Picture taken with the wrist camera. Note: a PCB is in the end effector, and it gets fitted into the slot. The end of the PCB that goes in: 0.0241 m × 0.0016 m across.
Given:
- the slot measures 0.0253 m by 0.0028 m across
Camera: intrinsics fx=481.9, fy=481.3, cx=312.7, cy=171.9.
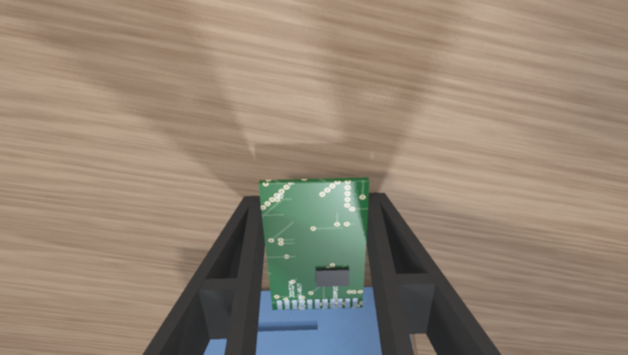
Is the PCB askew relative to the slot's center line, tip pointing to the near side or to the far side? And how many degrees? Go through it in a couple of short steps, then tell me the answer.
If it were straight, the PCB would be seen about 31° from end-on
It's seen about 39° from end-on
Its rear end leans 39 - 31 = 8° to the far side, so its tip points to the near side
Final answer: 8° to the near side

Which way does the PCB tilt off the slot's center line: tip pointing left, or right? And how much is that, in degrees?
4° left

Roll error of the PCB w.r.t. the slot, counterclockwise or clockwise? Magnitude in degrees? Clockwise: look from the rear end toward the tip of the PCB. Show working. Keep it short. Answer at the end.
Across its tip, its midline runs from x=272, y=308 to x=362, y=305
Matched to the slot, that would run from x=272, y=307 to x=362, y=306
So it's rolled about 1° counterclockwise
Final answer: 1° counterclockwise

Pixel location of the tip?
x=317, y=307

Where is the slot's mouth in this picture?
x=273, y=326

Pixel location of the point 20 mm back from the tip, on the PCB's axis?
x=315, y=253

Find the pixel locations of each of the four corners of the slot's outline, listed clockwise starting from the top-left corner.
x=229, y=323, x=317, y=320, x=317, y=329, x=228, y=332

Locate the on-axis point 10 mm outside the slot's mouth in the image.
x=268, y=308

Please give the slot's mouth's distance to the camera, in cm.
14.3 cm

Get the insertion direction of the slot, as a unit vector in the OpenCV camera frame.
[0.06, 0.72, 0.69]

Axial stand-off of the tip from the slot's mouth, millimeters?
9.1 mm

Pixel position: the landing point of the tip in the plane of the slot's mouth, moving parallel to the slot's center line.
x=319, y=324

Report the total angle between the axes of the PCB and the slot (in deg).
9
